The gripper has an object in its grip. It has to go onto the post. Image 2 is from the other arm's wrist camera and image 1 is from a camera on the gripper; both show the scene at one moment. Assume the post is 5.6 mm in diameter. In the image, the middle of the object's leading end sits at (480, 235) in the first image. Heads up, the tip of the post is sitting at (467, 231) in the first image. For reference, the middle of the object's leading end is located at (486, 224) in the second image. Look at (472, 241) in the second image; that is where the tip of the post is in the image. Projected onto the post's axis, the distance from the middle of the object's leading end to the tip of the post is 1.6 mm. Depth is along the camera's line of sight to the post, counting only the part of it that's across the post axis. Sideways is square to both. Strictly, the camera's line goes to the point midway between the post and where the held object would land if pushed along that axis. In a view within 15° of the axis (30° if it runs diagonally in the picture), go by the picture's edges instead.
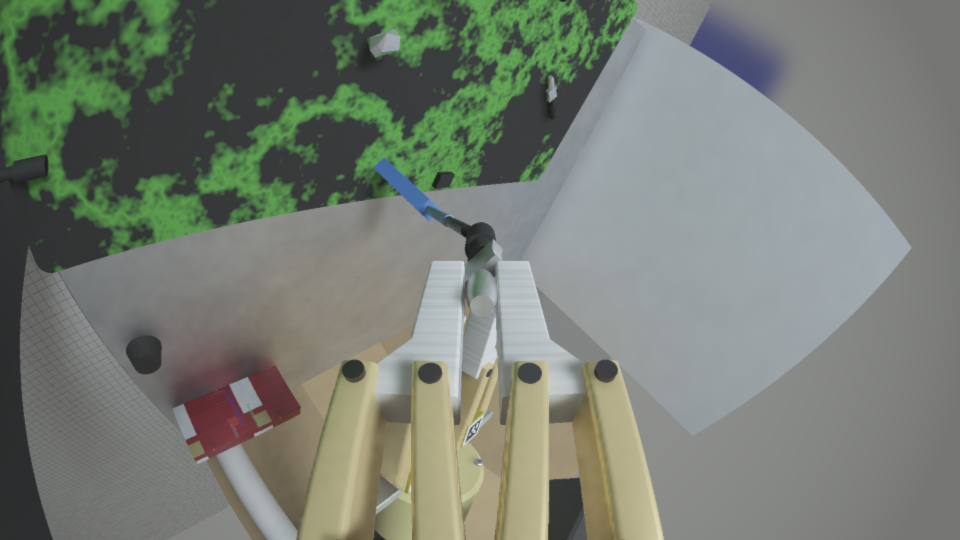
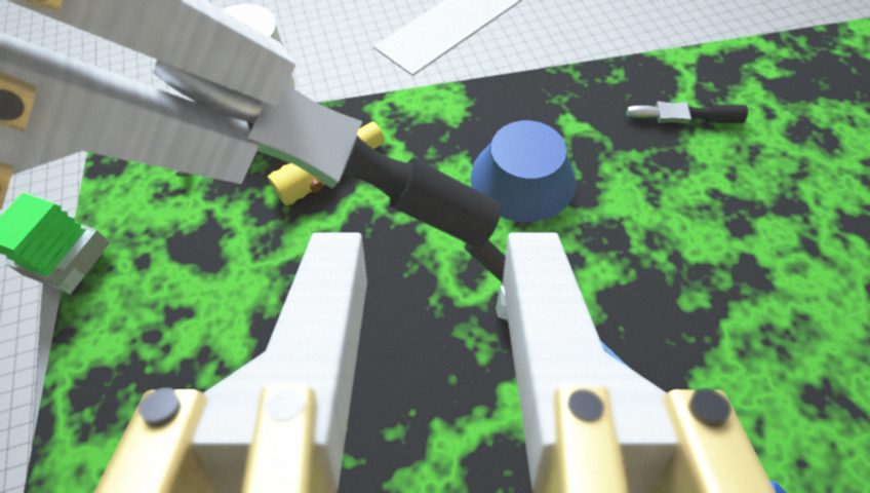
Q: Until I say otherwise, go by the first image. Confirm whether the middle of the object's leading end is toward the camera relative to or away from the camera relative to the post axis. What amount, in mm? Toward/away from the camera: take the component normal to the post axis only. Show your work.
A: The first image: leading end at (480, 235), post at (467, 231)
The second image: leading end at (486, 224), post at (472, 241)
Let g be the gap along the axis, d the offset away from the first image's camera, and s the offset downward in the first image
s ≈ -1.0 mm
In the first image it looks 5.9 mm out along the axis: 0.25 g + 0.97 d + 0.01 s = 5.9
In the second image it looks 0.3 mm out along the axis: 0.92 g - 0.27 d - 0.29 s = 0.3
Solving: g = 1.7 mm, d = 5.7 mm
=> away, 5.7 mm

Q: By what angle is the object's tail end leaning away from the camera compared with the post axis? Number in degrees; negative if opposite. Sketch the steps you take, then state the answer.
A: Leading end at (480, 235)
50 mm back along its center line: (481, 273)
If it were straight, that would be at (525, 259)
The difference has a component of 29.7 px toward the camera
At about 3.24 px/mm, that's 29.7 / 3.24 = 9.2 mm
Its tail end leans asin(9.2 / 50) = 11° that way, so its leading end points away from the camera
=> -11

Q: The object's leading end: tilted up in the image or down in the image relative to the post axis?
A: up
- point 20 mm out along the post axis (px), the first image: (479, 238)
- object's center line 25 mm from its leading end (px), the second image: (390, 176)
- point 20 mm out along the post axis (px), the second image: (412, 185)
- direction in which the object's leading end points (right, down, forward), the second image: [0.85, 0.40, 0.35]
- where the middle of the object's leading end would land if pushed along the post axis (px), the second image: (491, 228)
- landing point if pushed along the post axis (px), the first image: (479, 235)
